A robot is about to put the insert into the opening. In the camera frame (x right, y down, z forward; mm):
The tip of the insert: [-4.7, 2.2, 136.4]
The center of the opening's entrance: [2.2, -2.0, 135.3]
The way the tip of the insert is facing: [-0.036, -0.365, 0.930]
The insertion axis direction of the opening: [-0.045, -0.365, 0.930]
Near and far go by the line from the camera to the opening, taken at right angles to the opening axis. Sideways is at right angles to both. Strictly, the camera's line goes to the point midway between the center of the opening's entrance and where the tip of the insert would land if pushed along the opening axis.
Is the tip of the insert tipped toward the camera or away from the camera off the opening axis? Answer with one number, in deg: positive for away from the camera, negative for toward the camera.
0
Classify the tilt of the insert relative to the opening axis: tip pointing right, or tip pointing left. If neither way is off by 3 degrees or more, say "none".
none
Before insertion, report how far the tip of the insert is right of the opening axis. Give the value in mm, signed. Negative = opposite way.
-7.3
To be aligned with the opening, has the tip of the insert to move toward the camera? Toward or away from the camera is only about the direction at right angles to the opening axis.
yes
